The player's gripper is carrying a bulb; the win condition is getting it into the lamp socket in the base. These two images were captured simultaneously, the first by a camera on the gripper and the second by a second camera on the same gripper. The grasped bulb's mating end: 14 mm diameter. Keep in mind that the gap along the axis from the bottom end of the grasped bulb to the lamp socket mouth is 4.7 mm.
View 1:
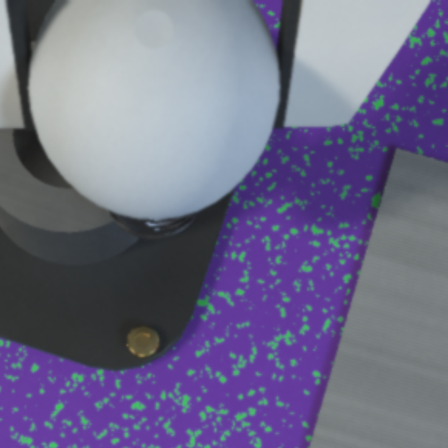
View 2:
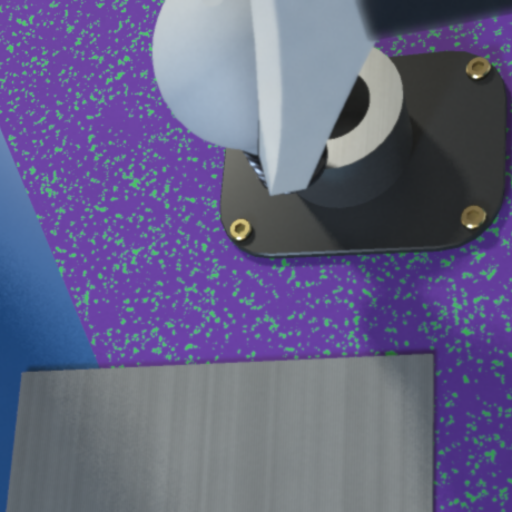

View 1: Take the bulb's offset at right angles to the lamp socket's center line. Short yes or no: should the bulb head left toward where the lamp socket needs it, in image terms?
Yes
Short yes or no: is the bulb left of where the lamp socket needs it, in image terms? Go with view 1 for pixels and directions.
No
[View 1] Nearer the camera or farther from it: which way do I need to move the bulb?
Farther from it.
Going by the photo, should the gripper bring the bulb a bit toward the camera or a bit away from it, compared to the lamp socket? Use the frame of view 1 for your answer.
A bit away from the camera, 10.3 mm.
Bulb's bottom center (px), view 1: [154, 189]
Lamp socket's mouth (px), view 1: [67, 133]
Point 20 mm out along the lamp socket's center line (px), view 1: [56, 66]
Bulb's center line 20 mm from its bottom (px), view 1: [154, 127]
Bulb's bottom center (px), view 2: [291, 160]
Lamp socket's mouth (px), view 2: [330, 103]
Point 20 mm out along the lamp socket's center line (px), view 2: [305, 34]
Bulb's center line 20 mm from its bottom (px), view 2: [261, 95]
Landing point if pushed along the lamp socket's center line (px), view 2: [298, 174]
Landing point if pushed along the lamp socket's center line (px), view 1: [154, 201]
